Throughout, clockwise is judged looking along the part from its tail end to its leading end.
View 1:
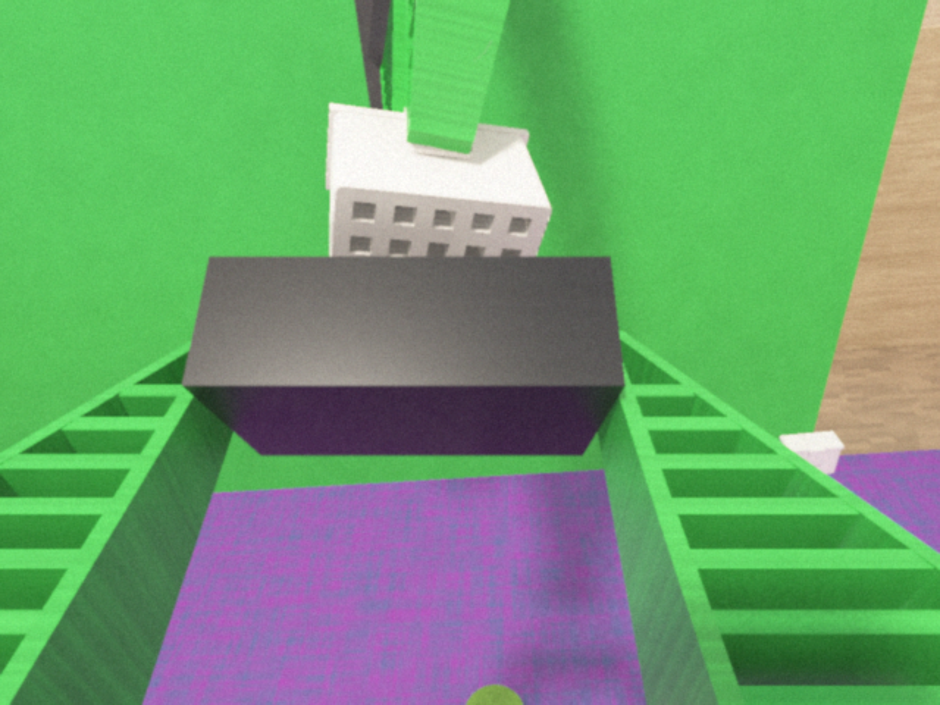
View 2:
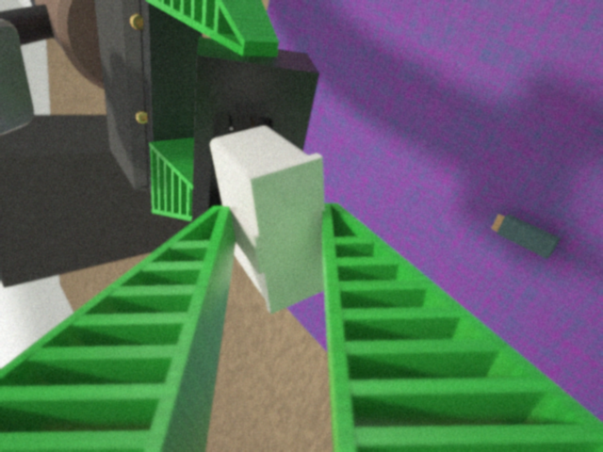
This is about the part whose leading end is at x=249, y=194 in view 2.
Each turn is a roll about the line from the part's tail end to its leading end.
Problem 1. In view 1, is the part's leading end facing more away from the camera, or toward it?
Toward
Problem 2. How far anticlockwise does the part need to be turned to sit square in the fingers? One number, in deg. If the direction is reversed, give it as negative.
-1.8
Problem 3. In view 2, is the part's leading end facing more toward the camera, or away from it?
Away
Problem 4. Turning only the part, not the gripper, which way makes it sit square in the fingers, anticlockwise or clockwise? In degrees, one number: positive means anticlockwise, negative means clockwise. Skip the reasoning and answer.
-1.8
